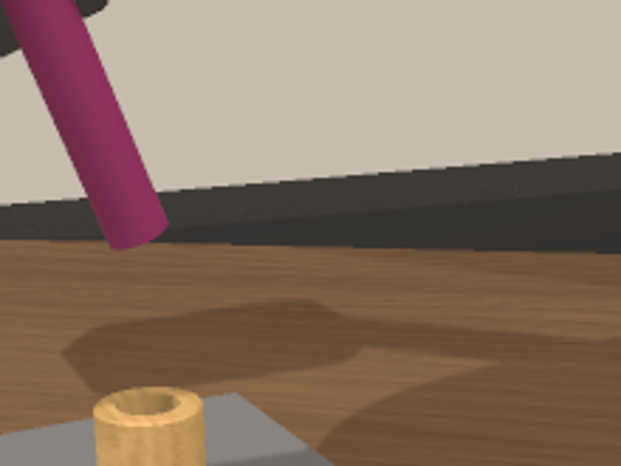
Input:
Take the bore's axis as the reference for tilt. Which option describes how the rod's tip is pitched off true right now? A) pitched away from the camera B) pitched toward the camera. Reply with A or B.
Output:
A
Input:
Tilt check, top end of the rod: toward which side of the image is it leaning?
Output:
Left
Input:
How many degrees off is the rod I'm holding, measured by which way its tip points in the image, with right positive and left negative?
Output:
19°
